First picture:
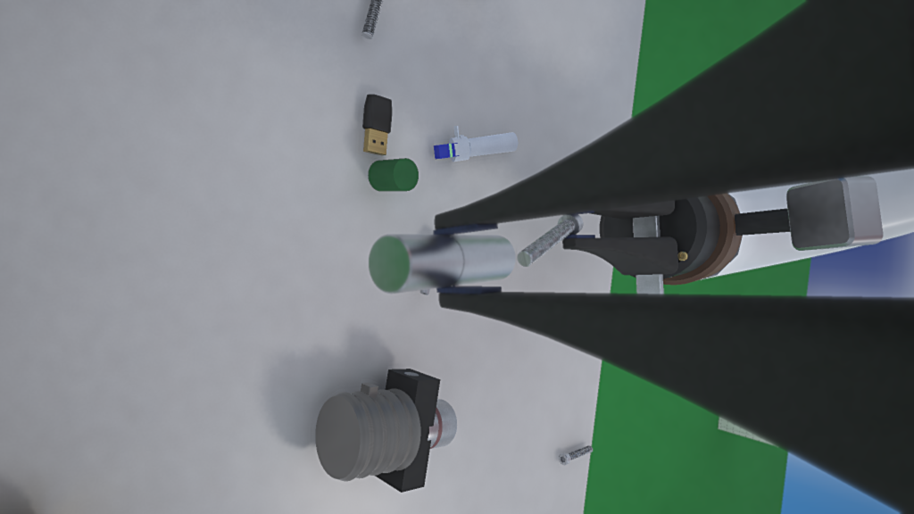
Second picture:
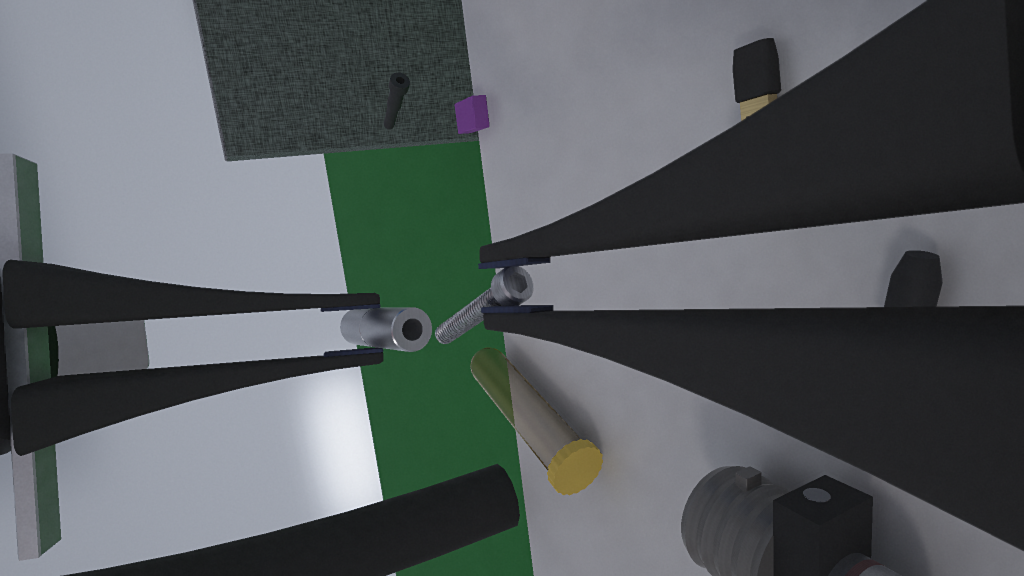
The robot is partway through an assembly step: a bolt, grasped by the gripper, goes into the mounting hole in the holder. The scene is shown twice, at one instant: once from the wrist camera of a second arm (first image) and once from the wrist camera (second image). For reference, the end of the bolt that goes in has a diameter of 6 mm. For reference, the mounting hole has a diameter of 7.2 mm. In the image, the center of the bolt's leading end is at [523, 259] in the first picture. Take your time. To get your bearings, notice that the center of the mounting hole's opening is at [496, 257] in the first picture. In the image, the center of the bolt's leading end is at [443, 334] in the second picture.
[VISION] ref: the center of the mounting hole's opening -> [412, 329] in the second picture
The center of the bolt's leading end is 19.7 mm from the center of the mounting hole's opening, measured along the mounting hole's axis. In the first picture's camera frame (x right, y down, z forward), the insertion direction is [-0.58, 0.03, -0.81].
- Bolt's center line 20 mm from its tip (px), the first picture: [548, 240]
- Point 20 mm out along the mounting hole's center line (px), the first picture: [526, 256]
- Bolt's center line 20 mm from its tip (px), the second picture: [473, 313]
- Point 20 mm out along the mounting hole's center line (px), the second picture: [441, 331]
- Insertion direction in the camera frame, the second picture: [-0.57, 0.03, 0.82]
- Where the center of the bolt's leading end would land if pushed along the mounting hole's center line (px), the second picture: [414, 332]
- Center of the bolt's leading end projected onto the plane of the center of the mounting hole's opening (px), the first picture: [494, 261]
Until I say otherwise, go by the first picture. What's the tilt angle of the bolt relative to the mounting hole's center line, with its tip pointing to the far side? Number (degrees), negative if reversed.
+2
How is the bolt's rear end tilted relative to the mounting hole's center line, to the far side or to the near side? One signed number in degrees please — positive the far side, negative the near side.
-2
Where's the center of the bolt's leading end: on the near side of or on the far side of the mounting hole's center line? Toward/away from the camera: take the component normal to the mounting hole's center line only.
Far side
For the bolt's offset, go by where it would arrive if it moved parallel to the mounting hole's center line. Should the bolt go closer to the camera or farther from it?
Closer
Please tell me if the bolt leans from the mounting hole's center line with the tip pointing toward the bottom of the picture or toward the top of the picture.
Down
